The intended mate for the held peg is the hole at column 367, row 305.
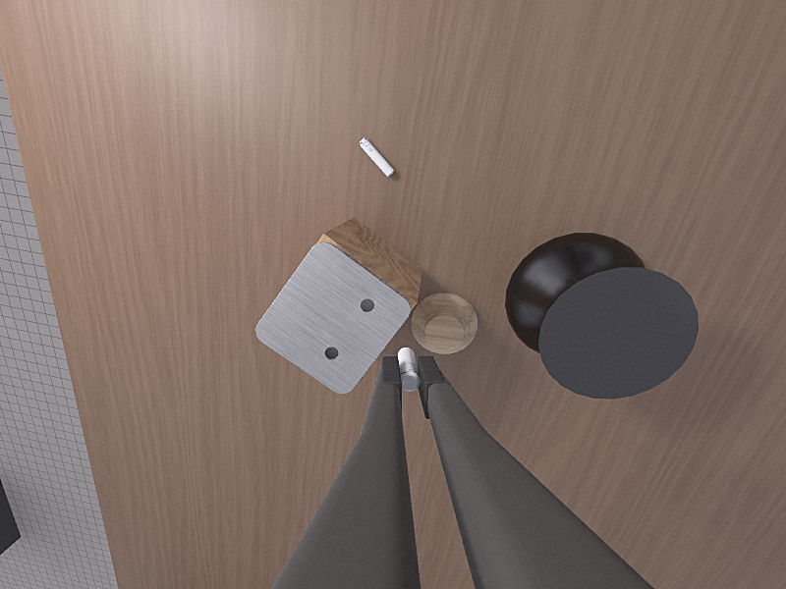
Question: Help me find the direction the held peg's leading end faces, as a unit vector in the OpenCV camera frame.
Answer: [0.00, -0.11, 0.99]
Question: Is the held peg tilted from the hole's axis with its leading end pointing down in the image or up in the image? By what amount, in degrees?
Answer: 1.8 degrees down
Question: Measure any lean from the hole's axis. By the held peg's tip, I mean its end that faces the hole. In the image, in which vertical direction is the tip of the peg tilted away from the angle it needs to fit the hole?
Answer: Down
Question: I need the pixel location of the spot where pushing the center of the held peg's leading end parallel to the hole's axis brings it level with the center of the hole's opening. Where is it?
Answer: (399, 324)
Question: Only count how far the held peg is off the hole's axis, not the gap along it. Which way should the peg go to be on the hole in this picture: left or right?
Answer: left
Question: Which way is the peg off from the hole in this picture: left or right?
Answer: right
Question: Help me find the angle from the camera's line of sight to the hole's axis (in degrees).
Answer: 10.4
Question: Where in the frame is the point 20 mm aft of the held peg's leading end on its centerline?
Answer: (408, 369)
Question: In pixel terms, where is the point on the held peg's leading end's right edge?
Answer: (411, 354)
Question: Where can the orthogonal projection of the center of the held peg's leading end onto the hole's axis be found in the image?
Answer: (361, 328)
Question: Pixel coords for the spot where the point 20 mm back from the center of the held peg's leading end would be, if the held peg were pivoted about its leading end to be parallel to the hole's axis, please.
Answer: (409, 370)
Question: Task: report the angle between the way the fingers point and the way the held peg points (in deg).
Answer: 2.4
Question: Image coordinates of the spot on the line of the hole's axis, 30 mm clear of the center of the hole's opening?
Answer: (364, 315)
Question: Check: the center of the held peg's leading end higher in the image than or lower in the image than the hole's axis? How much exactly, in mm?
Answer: 12 mm lower
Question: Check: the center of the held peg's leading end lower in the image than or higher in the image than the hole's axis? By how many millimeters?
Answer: 12 mm lower
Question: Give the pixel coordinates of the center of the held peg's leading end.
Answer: (406, 354)
